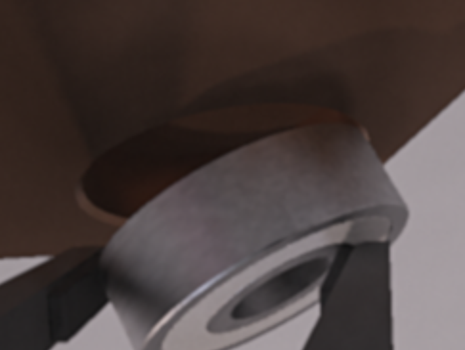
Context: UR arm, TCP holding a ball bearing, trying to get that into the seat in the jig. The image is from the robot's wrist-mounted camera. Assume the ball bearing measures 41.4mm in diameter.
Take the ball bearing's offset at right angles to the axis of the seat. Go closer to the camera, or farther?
Farther.
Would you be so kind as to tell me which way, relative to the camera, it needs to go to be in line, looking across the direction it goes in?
Away from the camera
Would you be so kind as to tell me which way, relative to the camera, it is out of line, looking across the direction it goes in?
Toward the camera
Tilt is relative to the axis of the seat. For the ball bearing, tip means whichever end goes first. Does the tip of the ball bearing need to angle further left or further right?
Further right
